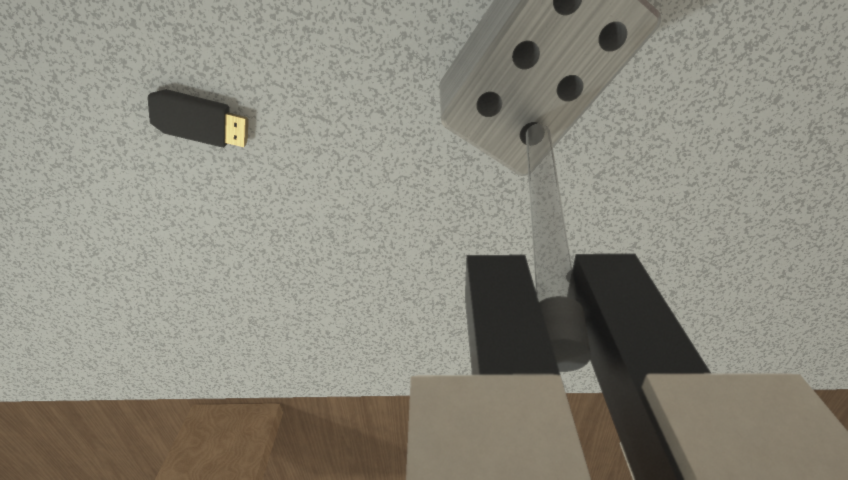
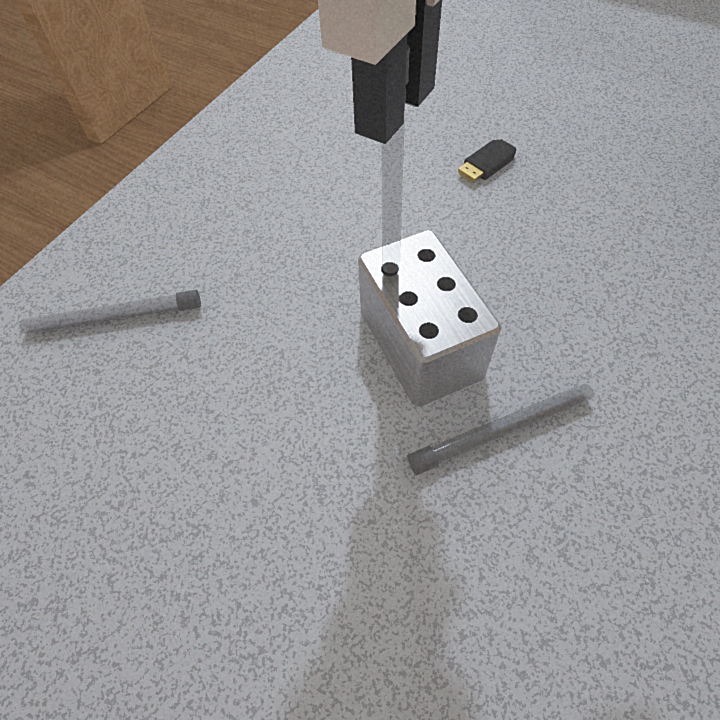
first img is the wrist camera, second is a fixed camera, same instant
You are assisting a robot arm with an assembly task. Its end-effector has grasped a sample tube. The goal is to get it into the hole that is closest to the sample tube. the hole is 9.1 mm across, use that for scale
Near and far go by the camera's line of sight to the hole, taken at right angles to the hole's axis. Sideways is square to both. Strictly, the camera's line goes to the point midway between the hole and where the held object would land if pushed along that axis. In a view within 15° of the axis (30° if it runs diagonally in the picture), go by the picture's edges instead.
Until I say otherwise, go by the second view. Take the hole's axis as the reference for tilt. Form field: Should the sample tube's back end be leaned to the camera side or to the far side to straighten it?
The back end should be leaned 9° to the camera side.
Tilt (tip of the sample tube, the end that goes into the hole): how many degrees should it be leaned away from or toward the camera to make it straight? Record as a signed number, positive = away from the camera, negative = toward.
9°
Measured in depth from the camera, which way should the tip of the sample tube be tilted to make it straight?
Away from the camera
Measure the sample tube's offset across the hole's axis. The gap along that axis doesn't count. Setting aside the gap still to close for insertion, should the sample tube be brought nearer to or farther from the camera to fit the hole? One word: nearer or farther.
farther
